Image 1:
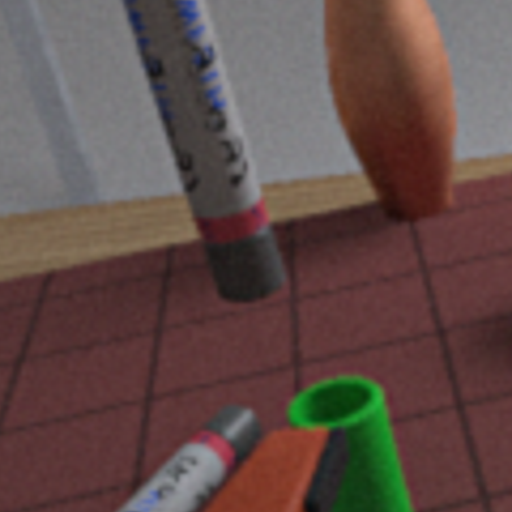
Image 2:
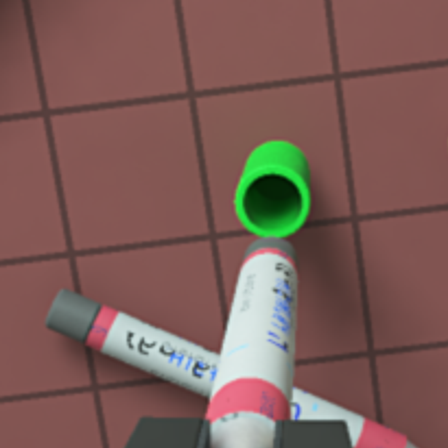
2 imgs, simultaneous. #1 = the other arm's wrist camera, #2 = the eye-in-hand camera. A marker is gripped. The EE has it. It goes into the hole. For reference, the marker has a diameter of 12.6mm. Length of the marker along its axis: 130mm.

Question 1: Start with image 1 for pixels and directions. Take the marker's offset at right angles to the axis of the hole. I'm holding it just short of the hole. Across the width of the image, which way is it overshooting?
To the left.
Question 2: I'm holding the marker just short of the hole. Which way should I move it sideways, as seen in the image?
Right.
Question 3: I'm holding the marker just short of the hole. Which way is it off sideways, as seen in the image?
Left.
